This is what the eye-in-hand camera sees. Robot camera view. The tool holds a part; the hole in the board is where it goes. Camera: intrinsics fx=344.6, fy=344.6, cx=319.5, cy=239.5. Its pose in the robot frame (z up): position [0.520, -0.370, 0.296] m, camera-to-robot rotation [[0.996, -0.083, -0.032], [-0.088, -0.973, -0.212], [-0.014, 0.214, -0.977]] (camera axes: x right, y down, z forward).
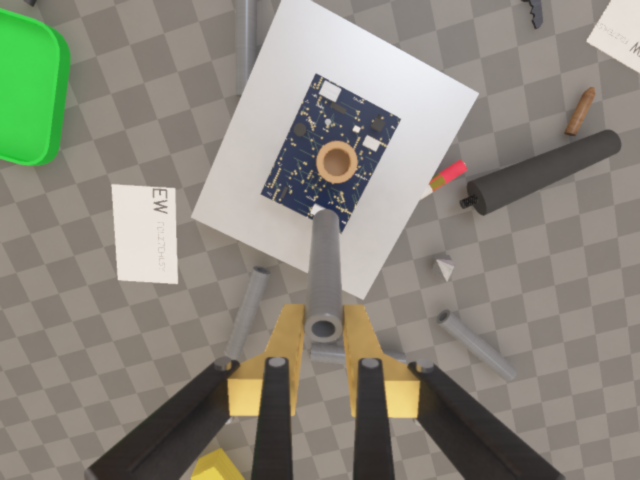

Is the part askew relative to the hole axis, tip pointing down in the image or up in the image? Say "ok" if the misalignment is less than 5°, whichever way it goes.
up
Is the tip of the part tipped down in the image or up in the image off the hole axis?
up
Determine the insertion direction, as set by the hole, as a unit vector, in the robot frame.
[0.00, 0.00, -1.00]
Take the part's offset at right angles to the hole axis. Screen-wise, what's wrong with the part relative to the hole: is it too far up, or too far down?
It's too far down on the screen.
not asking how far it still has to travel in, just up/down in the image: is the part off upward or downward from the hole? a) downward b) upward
a
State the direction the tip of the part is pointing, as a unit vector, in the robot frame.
[0.04, 0.33, -0.94]
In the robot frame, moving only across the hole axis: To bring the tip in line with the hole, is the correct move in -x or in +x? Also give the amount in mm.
9.6 mm +x
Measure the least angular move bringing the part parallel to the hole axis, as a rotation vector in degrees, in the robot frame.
[-19, 2, 0]
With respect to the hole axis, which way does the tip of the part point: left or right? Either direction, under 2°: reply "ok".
ok
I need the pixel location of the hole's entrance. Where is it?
[336, 162]
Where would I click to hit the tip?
[325, 220]
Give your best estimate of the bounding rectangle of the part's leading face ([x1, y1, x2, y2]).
[312, 209, 338, 231]
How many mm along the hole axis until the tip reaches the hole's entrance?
Unclear from nearly end-on: about 0 to 20 mm. A look from the side would settle it.
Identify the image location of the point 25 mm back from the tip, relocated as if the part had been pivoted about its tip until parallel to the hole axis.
[325, 228]
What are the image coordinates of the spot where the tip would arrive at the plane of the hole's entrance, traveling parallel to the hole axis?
[325, 218]
